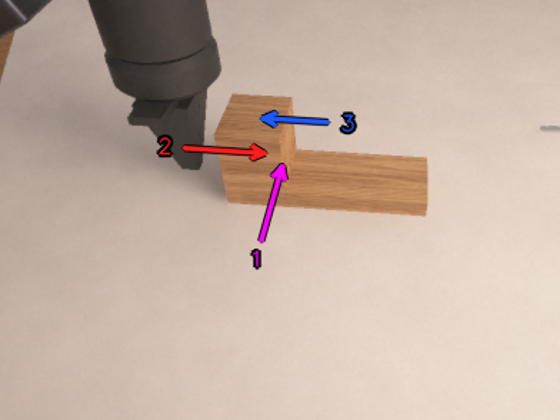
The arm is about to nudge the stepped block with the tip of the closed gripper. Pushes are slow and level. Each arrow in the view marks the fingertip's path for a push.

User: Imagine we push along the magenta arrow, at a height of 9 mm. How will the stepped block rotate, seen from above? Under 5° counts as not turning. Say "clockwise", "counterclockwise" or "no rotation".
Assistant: clockwise
